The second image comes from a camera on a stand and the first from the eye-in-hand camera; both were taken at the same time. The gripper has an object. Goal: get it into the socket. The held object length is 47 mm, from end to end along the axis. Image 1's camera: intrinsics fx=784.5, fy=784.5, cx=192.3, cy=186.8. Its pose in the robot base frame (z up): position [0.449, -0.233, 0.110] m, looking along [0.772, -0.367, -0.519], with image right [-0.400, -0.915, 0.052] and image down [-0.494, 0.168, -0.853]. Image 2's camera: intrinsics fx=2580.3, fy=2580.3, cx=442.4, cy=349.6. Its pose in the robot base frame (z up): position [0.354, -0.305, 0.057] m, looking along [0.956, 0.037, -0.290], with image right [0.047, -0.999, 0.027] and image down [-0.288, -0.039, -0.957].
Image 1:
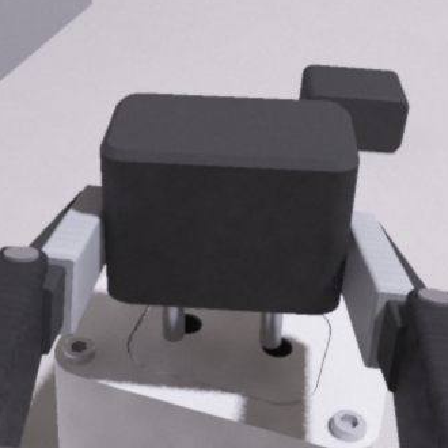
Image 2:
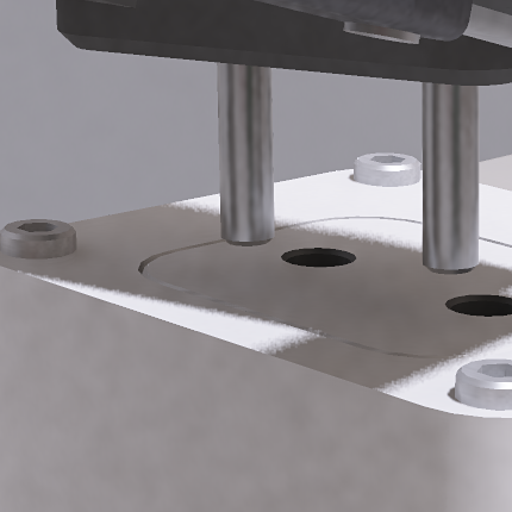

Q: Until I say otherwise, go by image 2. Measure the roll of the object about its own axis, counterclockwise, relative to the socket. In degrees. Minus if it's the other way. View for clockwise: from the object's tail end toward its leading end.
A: 14
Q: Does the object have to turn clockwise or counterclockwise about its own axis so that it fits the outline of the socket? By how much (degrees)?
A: 14° clockwise
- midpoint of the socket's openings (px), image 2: (399, 280)
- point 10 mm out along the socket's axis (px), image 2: (402, 158)
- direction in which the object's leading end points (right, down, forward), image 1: [-0.01, 0.86, 0.51]
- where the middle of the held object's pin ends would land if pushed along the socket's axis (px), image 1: (220, 350)
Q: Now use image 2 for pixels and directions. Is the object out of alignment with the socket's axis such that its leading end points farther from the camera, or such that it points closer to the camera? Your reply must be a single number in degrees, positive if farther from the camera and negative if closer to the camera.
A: -2
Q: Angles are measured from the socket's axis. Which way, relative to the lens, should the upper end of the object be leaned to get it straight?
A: Toward the lens
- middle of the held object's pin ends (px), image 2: (346, 255)
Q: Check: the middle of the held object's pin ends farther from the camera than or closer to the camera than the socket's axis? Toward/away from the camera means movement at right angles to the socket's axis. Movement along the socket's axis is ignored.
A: closer
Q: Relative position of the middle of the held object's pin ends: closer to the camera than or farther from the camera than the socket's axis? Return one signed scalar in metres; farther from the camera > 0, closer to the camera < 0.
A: -0.0029
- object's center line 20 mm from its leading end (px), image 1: (225, 256)
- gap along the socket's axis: 0.0028 m
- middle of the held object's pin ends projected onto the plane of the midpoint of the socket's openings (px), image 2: (346, 289)
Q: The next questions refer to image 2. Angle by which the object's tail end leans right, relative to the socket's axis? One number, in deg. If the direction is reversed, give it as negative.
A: -1
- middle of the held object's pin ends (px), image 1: (221, 339)
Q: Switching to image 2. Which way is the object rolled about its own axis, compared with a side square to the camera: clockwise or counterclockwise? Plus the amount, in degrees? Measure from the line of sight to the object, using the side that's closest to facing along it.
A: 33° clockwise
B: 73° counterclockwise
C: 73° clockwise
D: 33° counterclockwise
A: A
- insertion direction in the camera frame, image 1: [-0.05, 0.85, 0.52]
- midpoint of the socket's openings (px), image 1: (231, 335)
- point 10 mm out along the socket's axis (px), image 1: (235, 296)
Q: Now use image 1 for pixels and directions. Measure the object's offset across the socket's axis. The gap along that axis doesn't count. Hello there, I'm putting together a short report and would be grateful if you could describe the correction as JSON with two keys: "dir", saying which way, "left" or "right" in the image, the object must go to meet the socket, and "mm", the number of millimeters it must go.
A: {"dir": "right", "mm": 1.9}
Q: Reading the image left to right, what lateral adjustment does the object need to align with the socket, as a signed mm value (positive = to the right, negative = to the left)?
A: +1.9 mm
